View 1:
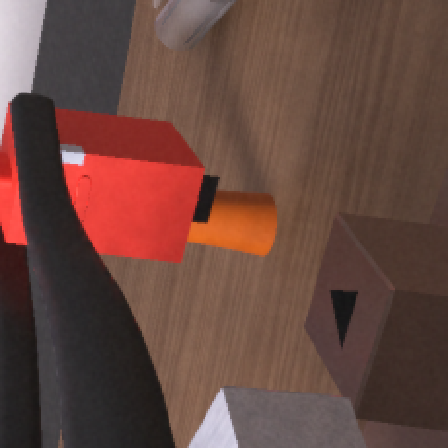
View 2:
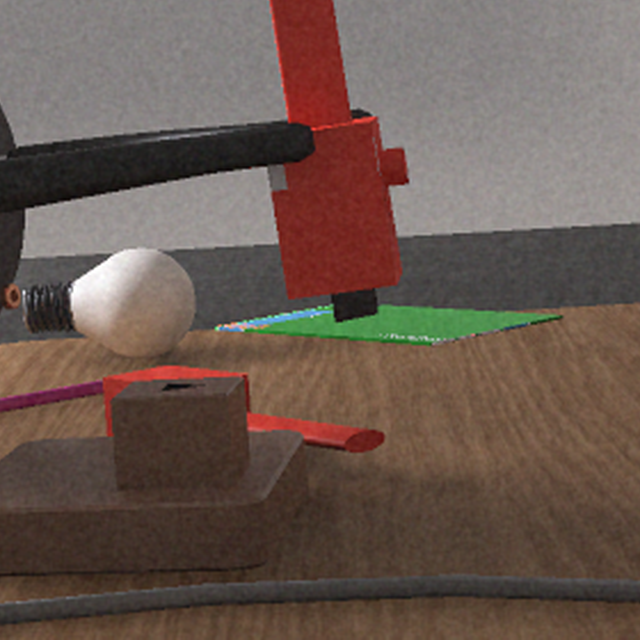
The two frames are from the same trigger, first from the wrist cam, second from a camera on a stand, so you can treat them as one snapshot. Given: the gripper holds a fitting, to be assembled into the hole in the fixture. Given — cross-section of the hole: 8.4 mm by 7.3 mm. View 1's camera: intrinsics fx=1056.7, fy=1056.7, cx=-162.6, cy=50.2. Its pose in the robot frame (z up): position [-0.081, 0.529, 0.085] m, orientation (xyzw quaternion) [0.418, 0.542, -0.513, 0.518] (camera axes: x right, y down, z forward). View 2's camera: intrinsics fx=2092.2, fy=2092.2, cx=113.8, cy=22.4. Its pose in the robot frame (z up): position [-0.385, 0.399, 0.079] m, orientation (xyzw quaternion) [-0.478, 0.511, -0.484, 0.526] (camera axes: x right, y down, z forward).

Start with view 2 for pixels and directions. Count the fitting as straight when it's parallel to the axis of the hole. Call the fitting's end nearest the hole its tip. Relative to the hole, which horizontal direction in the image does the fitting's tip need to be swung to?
Left
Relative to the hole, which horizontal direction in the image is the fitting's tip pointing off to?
Right
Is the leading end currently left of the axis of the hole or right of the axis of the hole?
Right
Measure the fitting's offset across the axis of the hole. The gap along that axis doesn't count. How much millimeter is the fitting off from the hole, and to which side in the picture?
29.1 mm to the right
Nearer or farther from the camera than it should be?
nearer
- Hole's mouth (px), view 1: (342, 310)
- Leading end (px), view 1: (209, 193)
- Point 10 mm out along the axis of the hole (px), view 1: (262, 299)
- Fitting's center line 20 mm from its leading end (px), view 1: (80, 178)
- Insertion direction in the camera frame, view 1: [0.99, 0.12, -0.06]
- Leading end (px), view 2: (351, 317)
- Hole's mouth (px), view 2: (178, 386)
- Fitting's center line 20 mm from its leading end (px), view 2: (331, 195)
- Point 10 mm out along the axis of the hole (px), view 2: (173, 326)
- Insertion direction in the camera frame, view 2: [0.08, 1.00, -0.02]
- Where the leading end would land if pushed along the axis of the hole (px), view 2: (356, 379)
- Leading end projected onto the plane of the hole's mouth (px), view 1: (275, 202)
